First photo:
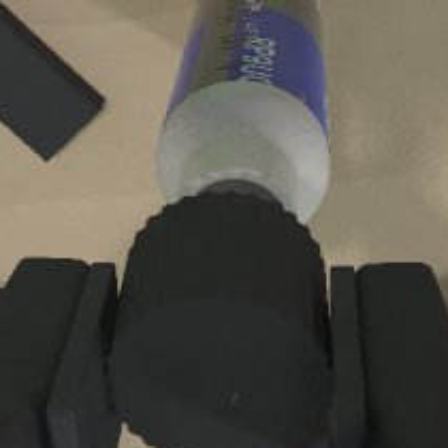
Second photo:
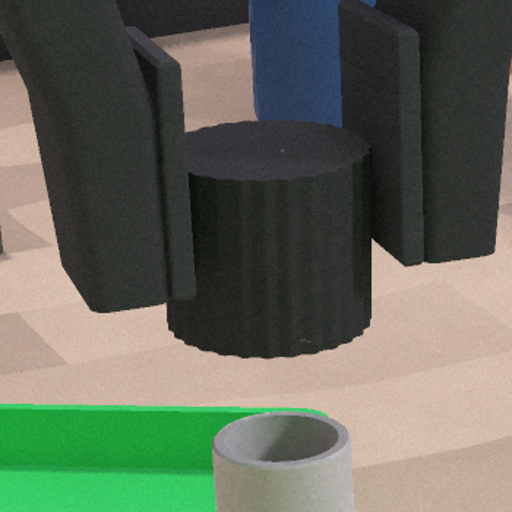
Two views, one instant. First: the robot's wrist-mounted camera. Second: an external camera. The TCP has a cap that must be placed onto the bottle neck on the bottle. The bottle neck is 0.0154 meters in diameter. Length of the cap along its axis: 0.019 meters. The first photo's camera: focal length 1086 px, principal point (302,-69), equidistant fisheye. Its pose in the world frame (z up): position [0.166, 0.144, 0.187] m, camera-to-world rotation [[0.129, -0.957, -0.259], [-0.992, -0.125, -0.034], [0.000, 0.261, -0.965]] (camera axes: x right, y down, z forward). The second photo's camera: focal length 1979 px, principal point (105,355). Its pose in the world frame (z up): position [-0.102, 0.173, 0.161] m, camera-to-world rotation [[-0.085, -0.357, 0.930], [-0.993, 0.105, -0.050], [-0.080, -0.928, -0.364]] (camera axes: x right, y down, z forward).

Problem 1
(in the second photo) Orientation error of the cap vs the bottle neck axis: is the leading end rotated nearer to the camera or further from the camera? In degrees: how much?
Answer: 1.1 degrees further
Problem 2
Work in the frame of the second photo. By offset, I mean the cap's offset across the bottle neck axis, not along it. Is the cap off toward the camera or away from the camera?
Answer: away from the camera
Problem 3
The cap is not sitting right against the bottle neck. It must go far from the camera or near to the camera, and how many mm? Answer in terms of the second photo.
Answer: Near to the camera, by 1 mm.
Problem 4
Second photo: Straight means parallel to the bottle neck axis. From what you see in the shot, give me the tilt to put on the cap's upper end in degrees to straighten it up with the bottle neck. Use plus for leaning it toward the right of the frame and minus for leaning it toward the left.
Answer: -1.7°
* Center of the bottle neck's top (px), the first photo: (236,223)
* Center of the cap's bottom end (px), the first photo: (225,275)
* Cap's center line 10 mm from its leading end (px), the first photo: (222,329)
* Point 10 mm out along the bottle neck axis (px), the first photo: (231,267)
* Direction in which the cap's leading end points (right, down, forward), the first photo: [-0.02, -0.29, 0.96]
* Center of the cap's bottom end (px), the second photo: (268,319)
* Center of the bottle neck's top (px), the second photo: (281,437)
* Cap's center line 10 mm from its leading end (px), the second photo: (266,232)
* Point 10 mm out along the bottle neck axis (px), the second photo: (276,354)
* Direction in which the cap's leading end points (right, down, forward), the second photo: [0.05, 0.92, 0.38]
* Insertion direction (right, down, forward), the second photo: [0.08, 0.93, 0.36]
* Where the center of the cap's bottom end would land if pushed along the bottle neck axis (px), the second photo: (274,433)
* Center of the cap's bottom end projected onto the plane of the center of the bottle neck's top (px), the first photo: (232,214)
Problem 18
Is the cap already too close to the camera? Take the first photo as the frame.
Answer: Yes
